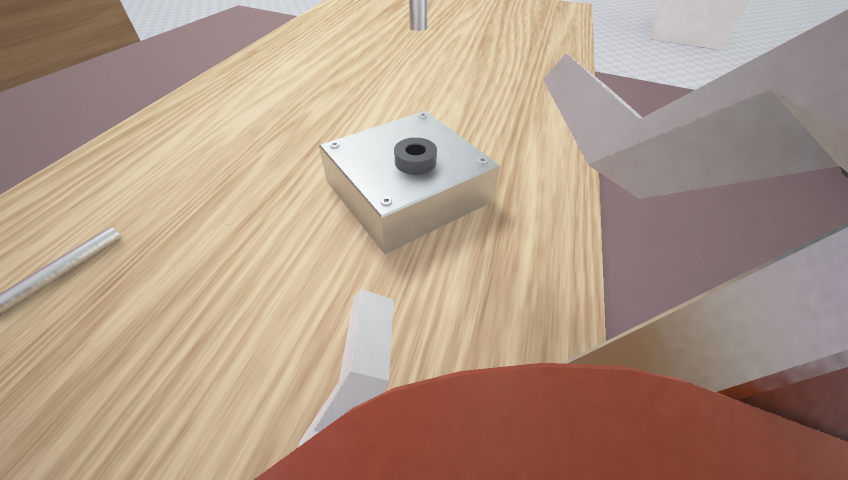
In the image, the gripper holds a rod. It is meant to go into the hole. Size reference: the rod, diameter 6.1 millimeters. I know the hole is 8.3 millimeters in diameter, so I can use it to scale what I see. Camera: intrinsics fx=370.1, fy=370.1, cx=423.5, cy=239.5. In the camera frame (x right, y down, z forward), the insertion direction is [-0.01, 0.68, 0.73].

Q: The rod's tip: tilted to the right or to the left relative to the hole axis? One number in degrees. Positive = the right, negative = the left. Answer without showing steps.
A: 1
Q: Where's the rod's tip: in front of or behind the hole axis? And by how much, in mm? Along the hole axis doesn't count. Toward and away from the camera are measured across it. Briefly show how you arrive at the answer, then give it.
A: Tip at [418, 28], hole at [415, 149]
Gap along the axis ≈ 43.5 mm
Pushed straight in, it lands at [418, 141]
Its miss has a component of 8.1 px away from the viewer
Scale that way ≈ 1.33 px/mm
Offset = 8.1 / 1.33 = 6.1 mm
So: 6.1 mm behind
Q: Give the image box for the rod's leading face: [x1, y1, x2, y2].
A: [409, 26, 427, 30]
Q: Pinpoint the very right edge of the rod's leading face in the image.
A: [427, 28]
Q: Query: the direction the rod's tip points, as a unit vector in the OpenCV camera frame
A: [0.00, 0.76, 0.65]
